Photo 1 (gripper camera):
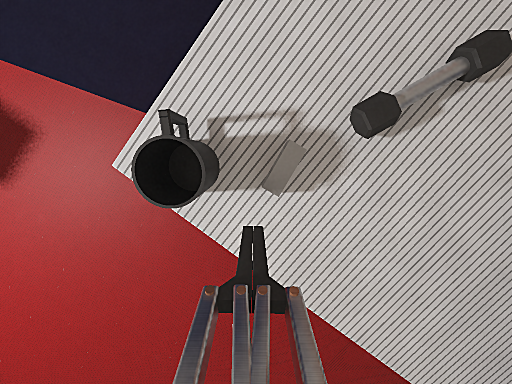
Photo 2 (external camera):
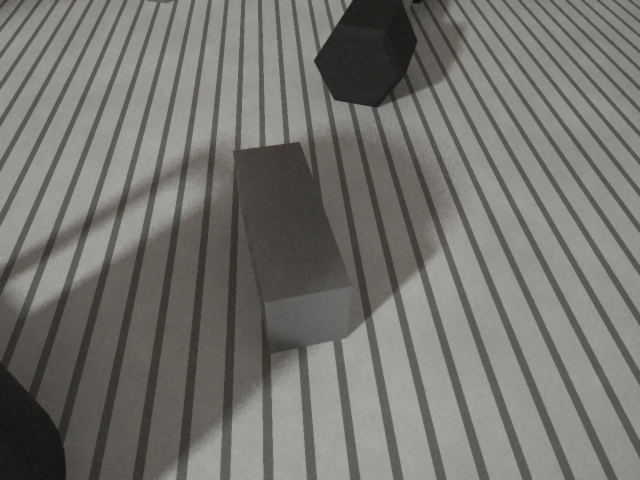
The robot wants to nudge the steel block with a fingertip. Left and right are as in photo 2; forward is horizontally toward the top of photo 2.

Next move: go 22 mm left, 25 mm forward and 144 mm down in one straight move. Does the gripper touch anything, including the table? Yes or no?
No
